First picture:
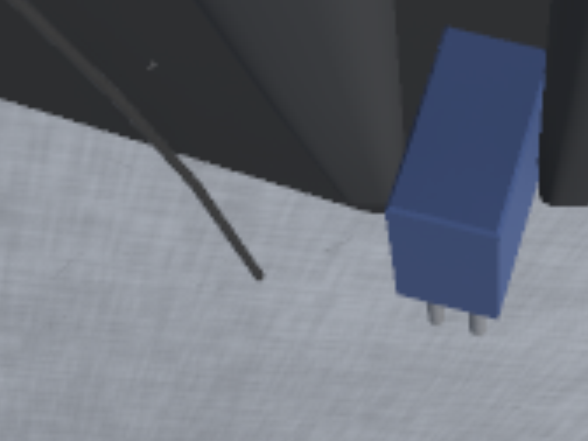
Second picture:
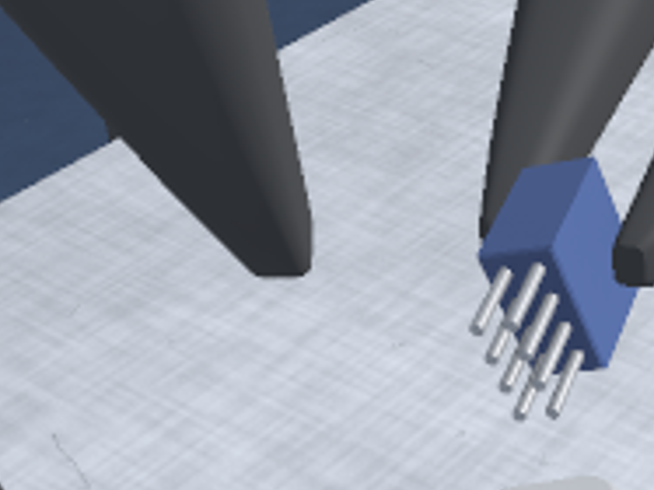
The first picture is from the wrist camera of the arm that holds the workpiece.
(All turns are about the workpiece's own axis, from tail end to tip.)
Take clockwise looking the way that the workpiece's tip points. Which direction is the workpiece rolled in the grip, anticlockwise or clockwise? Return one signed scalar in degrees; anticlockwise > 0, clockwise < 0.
-15
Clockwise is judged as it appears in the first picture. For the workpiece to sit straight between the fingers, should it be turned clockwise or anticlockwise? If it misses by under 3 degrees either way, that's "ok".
Anticlockwise
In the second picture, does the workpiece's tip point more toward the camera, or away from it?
Toward
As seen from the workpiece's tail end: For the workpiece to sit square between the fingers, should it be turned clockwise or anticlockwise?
Anticlockwise
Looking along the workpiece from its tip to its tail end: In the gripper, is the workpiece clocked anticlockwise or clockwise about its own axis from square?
Anticlockwise
